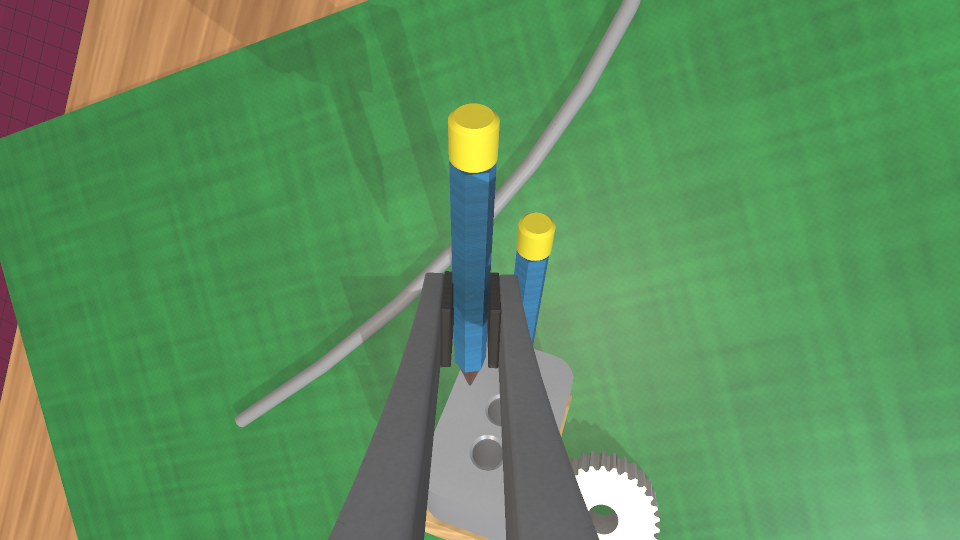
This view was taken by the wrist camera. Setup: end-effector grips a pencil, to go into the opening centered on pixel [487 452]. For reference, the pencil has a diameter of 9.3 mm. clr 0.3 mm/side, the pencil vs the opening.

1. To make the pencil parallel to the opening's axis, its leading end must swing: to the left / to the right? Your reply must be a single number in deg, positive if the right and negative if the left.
0
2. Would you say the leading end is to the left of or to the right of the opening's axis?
Left
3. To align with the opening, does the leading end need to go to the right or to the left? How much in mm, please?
Right, 7 mm
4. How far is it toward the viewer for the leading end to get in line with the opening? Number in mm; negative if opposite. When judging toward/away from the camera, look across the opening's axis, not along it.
15
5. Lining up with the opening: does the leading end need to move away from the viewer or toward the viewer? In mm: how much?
Toward, 15 mm
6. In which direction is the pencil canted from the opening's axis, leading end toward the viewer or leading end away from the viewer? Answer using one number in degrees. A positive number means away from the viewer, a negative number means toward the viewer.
0
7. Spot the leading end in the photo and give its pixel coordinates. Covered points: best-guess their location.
(470,384)
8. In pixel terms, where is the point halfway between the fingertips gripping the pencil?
(471,298)
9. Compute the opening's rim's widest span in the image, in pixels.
31 px
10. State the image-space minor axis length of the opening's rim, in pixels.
30 px
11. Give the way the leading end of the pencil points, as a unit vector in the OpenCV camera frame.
[-0.02, 0.62, 0.78]
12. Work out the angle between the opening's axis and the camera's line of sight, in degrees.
21°
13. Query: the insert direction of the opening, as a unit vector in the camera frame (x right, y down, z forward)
[-0.02, 0.62, 0.78]
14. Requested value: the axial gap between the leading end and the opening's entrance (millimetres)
17 mm
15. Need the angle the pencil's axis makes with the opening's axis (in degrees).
0°
